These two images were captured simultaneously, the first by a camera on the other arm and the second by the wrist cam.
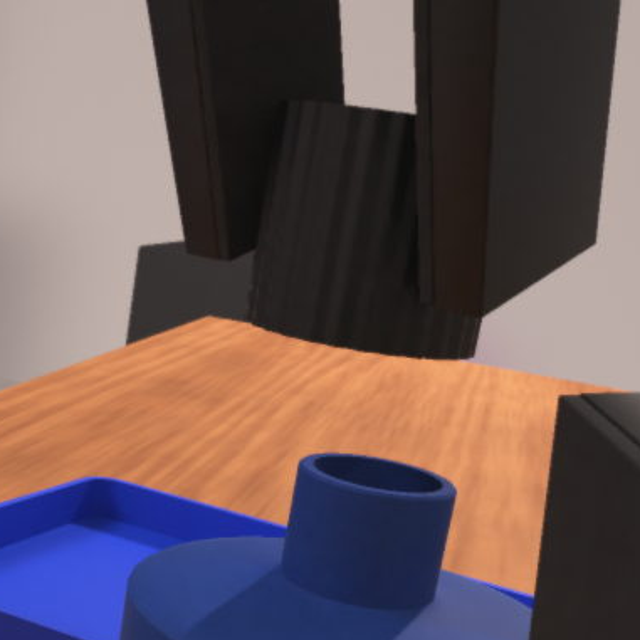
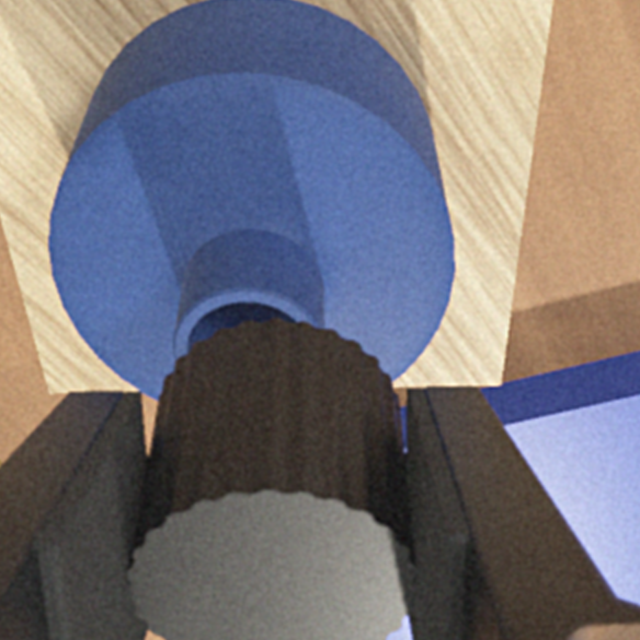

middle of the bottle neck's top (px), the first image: (377, 473)
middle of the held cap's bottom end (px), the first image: (358, 335)
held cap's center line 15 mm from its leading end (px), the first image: (384, 193)
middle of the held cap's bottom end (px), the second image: (280, 418)
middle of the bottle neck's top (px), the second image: (249, 353)
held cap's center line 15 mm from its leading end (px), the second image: (276, 526)
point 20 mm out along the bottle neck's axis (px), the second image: (240, 475)
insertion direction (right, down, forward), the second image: [-0.04, -0.69, 0.72]
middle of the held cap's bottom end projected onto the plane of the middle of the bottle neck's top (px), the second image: (283, 334)
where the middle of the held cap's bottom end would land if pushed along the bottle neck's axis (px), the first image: (334, 465)
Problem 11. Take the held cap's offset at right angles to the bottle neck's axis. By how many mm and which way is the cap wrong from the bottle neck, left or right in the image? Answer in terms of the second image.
3.7 mm right
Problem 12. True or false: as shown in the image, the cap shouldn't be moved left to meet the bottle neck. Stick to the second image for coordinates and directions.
False
